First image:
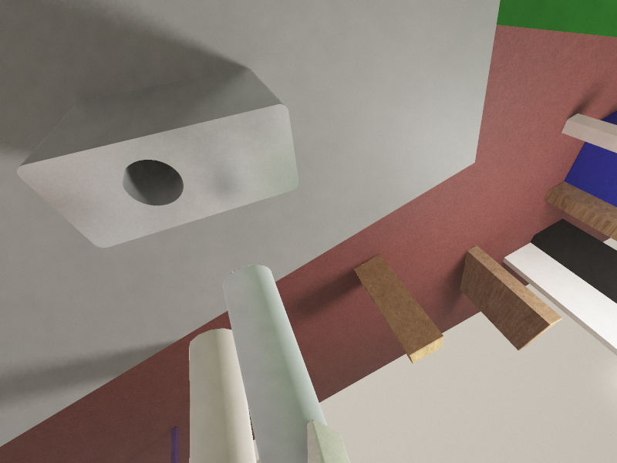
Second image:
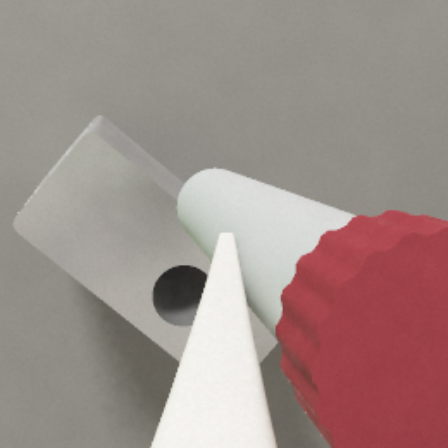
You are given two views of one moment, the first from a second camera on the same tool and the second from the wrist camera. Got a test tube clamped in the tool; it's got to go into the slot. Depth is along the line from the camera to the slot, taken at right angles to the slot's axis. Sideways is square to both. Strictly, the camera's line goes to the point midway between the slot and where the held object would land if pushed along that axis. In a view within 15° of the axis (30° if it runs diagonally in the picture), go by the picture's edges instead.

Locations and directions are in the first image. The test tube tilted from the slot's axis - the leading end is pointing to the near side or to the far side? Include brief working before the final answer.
Leading end at [247, 278]
50 mm back along its center line: [286, 413]
If it were straight, that would be at [280, 413]
The difference has a component of 5.1 px to the far side
At about 1.08 px/mm, that's 5.1 / 1.08 = 4.7 mm
Its rear end leans asin(4.7 / 50) = 5° that way, so its leading end points to the near side
=> near side
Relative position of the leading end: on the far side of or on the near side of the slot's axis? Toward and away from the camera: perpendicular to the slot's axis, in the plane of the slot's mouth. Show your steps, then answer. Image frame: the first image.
The first image: leading end at [247, 278], slot at [154, 184]
The second image: leading end at [214, 206], slot at [183, 295]
Let g be the gap along the axis, d the offset away from the first image's camera, and s the offset to the right in the first image
s ≈ 31.7 mm
In the first image it looks 32.5 mm out along the axis: 0.52 g + 0.83 d - 0.21 s = 32.5
In the second image it looks 14.1 mm across the axis (right is positive): 0.96 d - 0.29 s = 14.1
Solving: g = 36.6 mm, d = 24.3 mm
=> far side
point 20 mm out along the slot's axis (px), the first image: [150, 213]
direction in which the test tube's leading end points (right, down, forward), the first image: [-0.38, -0.71, 0.59]
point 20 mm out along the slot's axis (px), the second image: [191, 322]
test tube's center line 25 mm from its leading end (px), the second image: [238, 223]
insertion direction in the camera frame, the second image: [-0.03, -0.09, 1.00]
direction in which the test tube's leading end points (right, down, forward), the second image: [-0.08, 0.00, 1.00]
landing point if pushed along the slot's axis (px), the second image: [196, 179]
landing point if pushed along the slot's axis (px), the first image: [233, 223]
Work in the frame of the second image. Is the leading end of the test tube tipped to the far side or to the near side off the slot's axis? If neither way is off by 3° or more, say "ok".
far side
